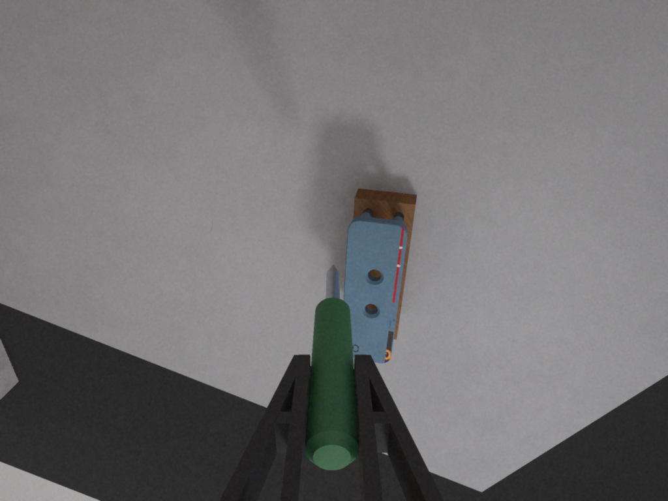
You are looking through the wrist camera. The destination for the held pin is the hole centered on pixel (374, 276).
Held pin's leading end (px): [332, 265]
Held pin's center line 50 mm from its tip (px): [332, 337]
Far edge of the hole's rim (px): [371, 282]
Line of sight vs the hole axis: 30.2°
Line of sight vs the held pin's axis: 27.8°
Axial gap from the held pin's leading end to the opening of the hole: 8.3 mm
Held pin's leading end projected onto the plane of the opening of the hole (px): [337, 256]
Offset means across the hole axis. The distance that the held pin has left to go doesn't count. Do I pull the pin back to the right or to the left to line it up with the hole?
right
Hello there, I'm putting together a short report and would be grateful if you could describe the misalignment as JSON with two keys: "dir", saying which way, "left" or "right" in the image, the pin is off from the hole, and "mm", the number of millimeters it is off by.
{"dir": "left", "mm": 19.1}
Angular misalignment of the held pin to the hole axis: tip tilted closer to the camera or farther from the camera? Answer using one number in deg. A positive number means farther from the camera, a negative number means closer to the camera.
4.1
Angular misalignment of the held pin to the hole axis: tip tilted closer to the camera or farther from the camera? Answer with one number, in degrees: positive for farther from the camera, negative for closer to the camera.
4.1
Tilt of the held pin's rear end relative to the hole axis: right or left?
Right
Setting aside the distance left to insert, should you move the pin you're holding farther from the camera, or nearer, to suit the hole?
Farther
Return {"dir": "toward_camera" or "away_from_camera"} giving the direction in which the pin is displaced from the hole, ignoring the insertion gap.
{"dir": "toward_camera"}
